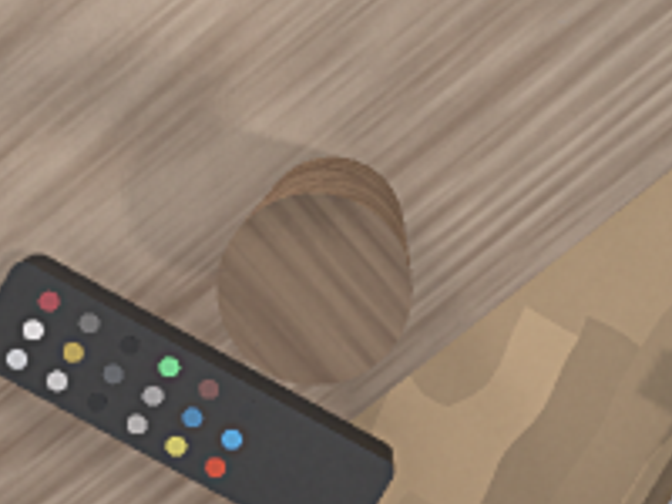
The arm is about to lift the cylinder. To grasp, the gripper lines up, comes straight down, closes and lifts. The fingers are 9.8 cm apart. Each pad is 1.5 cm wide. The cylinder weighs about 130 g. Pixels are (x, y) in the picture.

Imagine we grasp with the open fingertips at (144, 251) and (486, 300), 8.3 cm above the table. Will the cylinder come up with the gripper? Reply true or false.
true
